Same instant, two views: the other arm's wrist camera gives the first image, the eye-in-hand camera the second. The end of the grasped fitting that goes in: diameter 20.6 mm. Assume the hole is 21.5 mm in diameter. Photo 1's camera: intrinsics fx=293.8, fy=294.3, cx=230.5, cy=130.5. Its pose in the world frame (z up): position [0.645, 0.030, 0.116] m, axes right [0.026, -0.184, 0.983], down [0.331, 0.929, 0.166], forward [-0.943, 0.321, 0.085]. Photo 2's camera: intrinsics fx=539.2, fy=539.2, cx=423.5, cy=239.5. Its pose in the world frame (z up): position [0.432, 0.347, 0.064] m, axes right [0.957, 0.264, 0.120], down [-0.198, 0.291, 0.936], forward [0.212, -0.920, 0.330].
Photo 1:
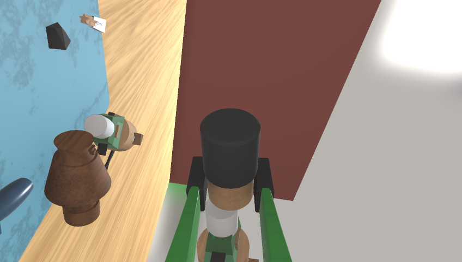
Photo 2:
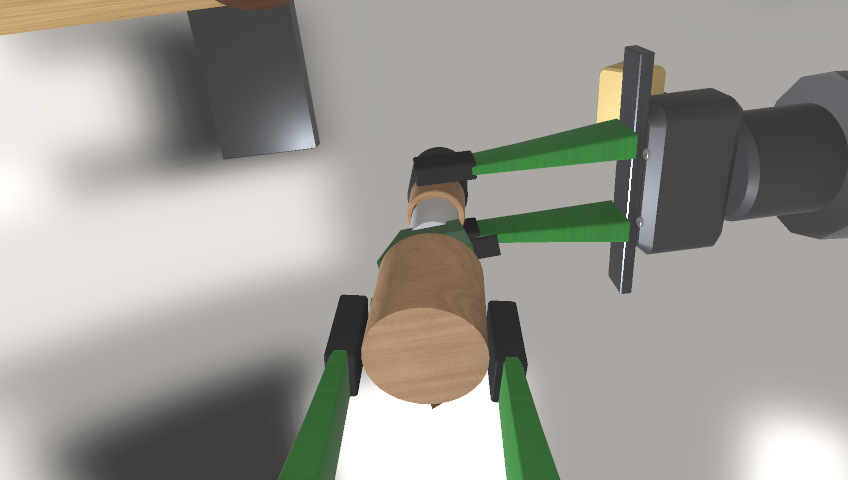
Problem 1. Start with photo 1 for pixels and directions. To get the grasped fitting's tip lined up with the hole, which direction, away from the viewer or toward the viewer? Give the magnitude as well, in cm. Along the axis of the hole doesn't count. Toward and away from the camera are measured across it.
Away, 0.1 cm

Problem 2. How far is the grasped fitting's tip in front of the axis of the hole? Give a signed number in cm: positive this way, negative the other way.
0.1
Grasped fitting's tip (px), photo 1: (221, 205)
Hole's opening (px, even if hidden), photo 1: (230, 192)
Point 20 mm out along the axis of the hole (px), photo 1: (230, 212)
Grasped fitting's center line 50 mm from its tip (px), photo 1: (223, 248)
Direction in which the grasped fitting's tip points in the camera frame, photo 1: [0.00, -0.78, -0.63]
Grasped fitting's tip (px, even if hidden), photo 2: (435, 218)
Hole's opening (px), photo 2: (435, 217)
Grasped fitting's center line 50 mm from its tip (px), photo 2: (430, 285)
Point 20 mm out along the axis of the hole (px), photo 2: (433, 239)
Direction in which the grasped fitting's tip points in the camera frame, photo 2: [0.05, -0.51, 0.86]
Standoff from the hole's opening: 1.2 cm
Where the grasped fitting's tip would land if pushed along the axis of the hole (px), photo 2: (436, 206)
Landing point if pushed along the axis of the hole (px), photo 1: (221, 193)
